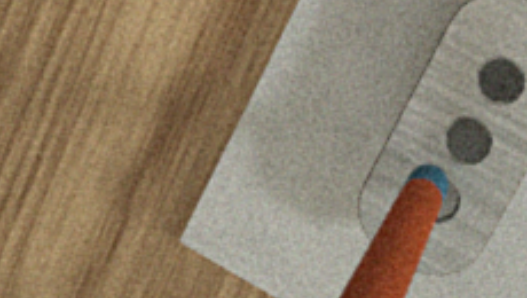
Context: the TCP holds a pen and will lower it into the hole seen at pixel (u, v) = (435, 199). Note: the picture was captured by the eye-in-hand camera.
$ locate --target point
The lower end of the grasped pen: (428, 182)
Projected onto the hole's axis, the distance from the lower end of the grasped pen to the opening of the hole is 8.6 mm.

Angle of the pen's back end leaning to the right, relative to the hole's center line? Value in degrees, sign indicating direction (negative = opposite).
0

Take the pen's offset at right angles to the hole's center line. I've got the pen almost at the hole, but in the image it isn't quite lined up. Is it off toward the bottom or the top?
top
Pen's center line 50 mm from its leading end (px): (394, 254)
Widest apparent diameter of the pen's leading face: 31 px
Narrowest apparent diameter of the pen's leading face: 30 px
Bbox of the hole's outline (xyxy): [414, 178, 456, 220]
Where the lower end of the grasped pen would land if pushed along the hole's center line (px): (433, 173)
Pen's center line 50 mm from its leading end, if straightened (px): (394, 254)
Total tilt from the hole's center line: 0°
